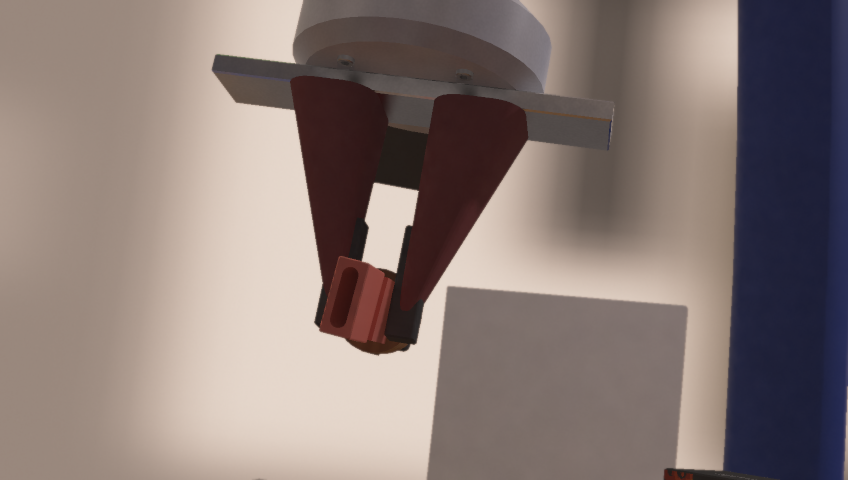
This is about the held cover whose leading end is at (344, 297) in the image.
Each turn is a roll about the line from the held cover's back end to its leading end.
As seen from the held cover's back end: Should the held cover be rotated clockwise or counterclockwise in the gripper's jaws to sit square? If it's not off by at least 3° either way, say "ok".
clockwise
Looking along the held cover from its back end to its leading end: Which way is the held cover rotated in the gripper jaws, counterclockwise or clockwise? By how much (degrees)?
5° counterclockwise
